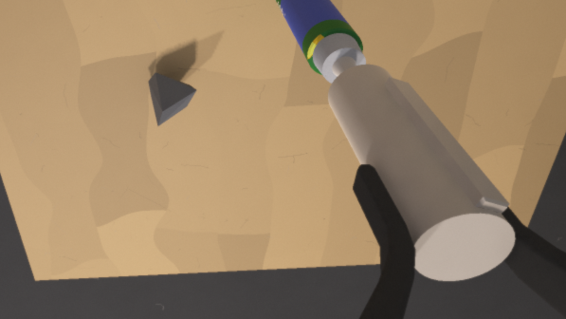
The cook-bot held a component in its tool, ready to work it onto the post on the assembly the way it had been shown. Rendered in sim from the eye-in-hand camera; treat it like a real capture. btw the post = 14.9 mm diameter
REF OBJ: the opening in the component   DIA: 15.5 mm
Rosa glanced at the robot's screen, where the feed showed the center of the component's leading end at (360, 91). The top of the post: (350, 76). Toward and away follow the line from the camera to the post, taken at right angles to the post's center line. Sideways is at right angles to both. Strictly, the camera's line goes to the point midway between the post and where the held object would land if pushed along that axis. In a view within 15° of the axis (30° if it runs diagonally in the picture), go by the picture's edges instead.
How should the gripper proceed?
It's lined up and straight, so guide it straight on.
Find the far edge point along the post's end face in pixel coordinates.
(353, 81)
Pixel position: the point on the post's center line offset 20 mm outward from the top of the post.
(375, 114)
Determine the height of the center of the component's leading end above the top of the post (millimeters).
9
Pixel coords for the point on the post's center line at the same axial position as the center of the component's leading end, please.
(360, 91)
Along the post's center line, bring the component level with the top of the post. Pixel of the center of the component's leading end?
(350, 76)
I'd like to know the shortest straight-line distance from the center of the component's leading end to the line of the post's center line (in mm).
0
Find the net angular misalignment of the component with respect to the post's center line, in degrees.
0.0
